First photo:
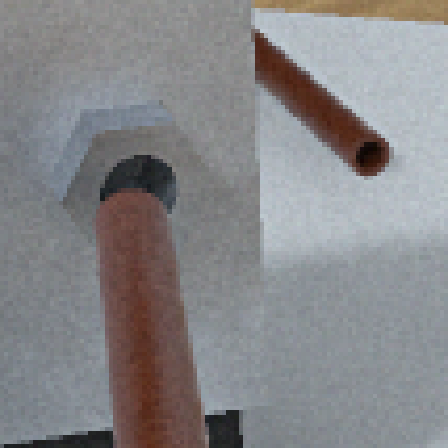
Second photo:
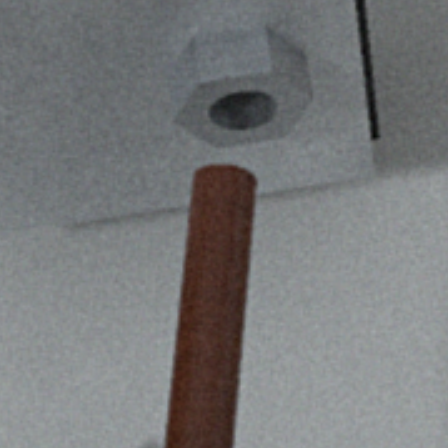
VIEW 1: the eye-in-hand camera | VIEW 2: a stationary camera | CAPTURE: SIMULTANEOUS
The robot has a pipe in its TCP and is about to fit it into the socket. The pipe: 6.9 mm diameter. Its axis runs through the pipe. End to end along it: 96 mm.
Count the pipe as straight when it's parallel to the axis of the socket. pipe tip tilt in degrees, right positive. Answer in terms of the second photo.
11

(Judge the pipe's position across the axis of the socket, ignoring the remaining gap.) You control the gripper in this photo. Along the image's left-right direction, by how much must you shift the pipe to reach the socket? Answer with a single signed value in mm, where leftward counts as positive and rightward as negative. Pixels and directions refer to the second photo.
-3.0 mm

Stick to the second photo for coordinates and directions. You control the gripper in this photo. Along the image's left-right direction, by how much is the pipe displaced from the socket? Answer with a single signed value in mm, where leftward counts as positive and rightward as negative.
+3.0 mm

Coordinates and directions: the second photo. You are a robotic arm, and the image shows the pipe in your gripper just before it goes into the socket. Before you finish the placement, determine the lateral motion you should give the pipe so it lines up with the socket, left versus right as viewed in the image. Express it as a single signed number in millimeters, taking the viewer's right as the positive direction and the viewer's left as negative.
+3.0 mm
